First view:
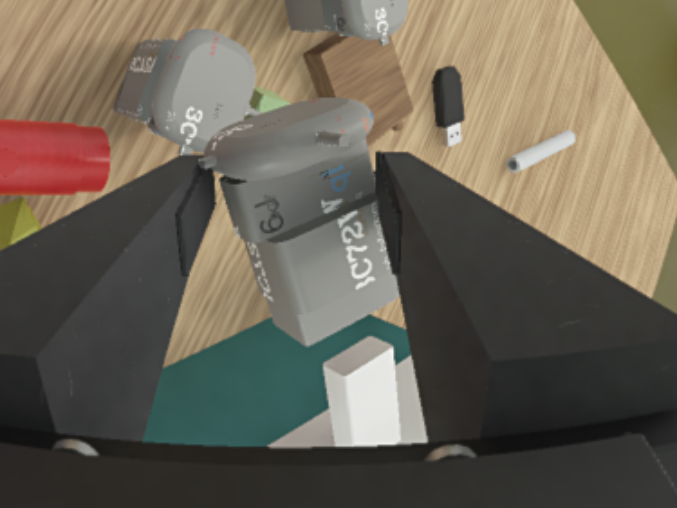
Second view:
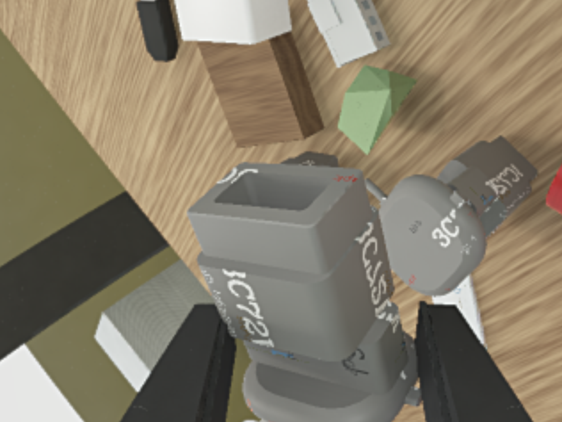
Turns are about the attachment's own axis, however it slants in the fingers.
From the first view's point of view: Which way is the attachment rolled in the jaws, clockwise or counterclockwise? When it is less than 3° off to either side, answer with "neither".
Counterclockwise
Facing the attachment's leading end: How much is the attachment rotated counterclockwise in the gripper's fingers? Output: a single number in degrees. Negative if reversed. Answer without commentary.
-30
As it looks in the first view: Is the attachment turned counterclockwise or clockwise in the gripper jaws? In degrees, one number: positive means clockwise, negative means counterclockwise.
-30
